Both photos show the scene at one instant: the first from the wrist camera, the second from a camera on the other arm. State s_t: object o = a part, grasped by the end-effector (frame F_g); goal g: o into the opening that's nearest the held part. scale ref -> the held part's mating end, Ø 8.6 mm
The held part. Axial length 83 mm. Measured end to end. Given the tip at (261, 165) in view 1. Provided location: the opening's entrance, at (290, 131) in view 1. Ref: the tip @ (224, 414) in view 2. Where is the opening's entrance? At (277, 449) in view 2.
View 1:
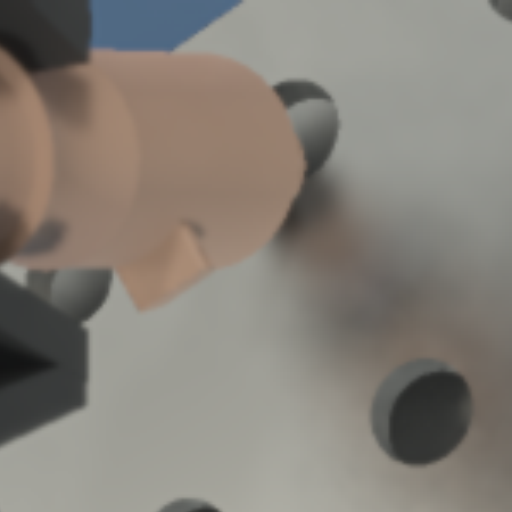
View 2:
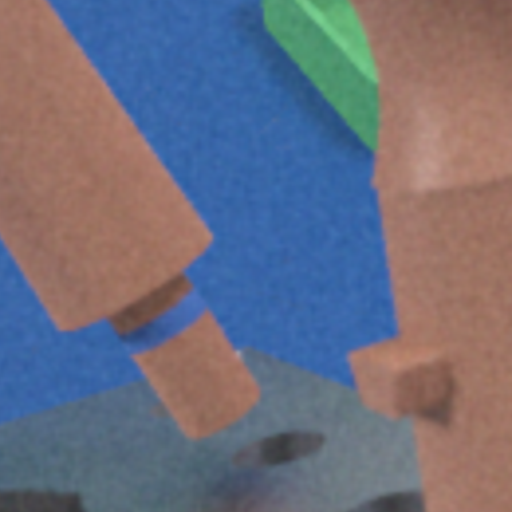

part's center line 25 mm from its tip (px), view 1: (160, 162)
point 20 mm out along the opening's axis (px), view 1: (198, 47)
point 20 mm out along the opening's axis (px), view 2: (232, 258)
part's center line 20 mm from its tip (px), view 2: (112, 246)
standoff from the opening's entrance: 4.4 mm
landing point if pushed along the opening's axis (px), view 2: (234, 454)
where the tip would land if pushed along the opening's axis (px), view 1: (279, 181)
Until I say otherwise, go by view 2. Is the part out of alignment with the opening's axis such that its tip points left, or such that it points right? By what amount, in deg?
19° right
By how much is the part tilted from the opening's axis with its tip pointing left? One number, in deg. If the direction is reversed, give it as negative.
-19
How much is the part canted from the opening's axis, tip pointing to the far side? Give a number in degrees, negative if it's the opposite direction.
1
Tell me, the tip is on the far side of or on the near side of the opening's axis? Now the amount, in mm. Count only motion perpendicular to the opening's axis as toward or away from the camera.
1.6 mm to the far side
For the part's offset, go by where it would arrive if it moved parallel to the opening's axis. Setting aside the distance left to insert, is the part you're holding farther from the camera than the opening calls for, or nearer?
Farther
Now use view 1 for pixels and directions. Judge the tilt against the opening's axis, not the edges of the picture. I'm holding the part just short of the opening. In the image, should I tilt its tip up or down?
Down
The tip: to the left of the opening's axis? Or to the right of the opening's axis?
left
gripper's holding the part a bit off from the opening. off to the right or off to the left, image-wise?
to the left
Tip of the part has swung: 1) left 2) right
1
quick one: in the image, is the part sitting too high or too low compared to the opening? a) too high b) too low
b
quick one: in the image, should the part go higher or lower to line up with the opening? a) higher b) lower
a
